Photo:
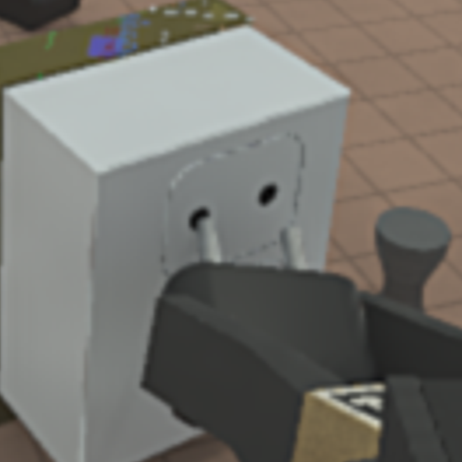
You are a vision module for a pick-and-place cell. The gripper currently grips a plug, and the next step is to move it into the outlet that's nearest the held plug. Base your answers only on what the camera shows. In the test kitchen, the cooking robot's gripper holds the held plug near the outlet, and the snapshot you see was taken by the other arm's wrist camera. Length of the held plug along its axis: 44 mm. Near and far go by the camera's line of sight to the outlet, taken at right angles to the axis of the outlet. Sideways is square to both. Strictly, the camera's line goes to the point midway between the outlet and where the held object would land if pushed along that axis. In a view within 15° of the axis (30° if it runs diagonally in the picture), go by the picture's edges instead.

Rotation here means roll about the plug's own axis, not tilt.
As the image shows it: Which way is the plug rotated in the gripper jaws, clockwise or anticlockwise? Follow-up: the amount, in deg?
anticlockwise, 18.9 degrees
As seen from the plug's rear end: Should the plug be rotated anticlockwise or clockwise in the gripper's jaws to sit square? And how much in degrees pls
clockwise, 18.9 degrees
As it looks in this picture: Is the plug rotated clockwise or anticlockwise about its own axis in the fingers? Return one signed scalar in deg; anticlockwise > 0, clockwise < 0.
18.9
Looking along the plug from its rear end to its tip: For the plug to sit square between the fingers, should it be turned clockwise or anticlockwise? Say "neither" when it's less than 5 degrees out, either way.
clockwise
